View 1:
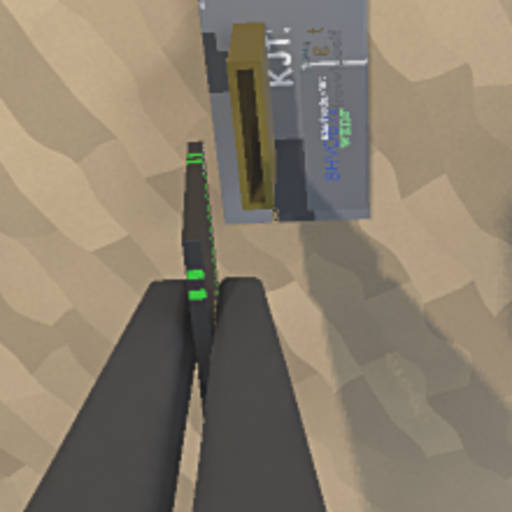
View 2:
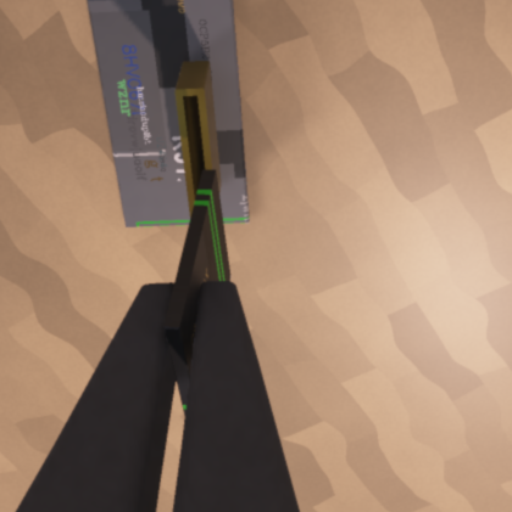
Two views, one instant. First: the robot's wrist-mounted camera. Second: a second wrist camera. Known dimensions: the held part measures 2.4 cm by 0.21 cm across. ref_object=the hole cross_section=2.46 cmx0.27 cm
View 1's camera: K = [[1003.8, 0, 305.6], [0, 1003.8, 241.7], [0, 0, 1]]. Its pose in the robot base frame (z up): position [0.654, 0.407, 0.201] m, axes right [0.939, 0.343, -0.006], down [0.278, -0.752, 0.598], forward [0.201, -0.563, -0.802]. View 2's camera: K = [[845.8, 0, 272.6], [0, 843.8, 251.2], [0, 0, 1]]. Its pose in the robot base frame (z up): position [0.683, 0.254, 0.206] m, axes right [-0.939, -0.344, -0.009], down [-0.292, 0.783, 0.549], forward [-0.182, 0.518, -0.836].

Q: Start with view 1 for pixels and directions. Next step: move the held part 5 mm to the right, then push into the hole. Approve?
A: No. Swing the held part's rear end 3° to the left and 13° away from the viewer, pivoting on its leading end. Then make that move, and push it straight in.
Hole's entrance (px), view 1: [251, 139]
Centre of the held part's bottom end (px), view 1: [204, 222]
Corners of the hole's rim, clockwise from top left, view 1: [235, 69], [253, 69], [265, 203], [249, 203]
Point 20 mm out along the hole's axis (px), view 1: [244, 211]
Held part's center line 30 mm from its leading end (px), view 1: [203, 329]
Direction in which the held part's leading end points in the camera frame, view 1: [-0.09, -0.42, 0.90]
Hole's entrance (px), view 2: [196, 157]
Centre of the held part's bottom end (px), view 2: [217, 225]
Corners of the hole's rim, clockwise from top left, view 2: [182, 96], [197, 95], [209, 213], [196, 213]
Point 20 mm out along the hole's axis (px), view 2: [186, 211]
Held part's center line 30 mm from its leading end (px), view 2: [186, 372]
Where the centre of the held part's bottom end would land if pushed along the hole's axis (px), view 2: [225, 160]
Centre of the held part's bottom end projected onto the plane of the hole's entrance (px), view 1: [217, 136]

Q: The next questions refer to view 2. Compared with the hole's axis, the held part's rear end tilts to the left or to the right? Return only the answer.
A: Left
